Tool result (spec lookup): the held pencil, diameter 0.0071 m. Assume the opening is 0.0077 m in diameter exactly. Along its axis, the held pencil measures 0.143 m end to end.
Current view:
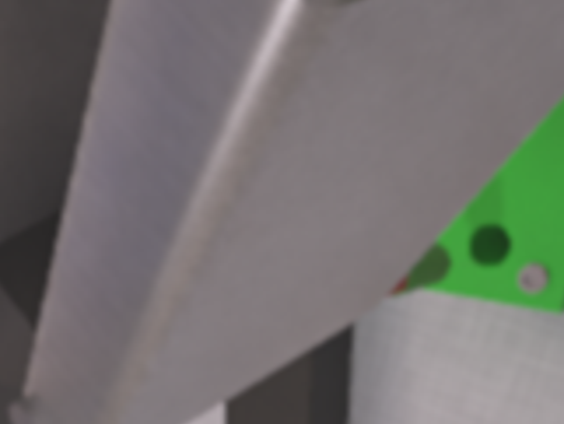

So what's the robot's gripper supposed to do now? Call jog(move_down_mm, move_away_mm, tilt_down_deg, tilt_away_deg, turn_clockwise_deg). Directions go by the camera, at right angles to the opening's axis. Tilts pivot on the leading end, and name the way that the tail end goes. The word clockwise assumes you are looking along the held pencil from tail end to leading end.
jog(0.0, 0.0, 0, 0, 0)
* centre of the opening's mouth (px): (489, 245)
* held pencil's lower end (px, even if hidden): (433, 262)
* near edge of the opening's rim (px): (510, 239)
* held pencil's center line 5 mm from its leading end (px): (418, 267)
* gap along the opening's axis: 21 mm
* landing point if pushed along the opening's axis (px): (489, 245)
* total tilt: 0 degrees
